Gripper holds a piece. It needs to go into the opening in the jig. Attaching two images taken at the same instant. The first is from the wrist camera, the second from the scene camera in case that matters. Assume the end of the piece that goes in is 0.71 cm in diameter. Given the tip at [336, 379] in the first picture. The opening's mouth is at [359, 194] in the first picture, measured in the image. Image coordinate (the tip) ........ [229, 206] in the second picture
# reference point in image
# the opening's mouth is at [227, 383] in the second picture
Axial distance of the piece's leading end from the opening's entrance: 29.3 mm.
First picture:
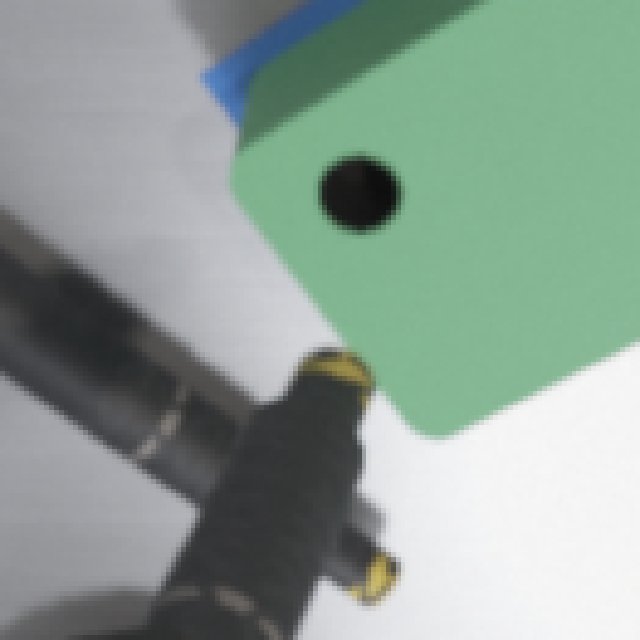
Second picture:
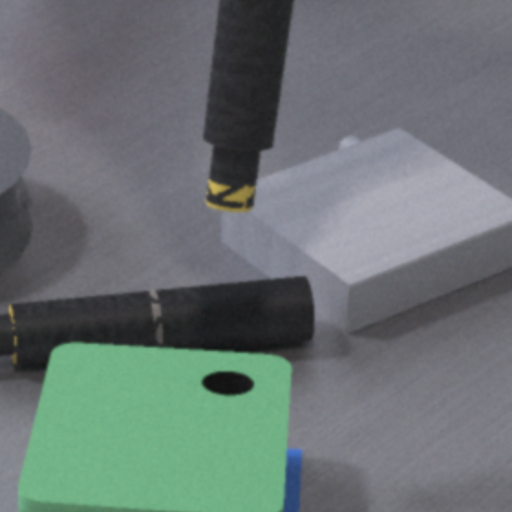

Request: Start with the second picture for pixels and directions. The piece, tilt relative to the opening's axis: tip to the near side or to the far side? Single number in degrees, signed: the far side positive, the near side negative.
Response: -10

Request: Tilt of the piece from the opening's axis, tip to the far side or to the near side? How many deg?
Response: 10° to the near side

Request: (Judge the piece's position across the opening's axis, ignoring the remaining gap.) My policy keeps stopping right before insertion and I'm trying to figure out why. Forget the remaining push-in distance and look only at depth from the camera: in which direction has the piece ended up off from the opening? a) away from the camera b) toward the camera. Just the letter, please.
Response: a

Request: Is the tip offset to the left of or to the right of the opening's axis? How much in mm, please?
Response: 1.0 mm left

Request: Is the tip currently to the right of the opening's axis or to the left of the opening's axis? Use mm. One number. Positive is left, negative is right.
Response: 1.0

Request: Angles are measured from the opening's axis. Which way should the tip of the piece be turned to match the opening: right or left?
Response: Right

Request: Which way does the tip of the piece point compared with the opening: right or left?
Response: Left
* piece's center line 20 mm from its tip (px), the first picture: [267, 528]
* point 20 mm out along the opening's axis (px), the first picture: [345, 307]
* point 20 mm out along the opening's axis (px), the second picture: [233, 265]
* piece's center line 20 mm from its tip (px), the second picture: [246, 73]
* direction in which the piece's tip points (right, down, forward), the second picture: [-0.09, 0.95, 0.29]
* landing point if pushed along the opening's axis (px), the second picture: [221, 380]
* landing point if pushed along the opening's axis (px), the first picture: [359, 206]
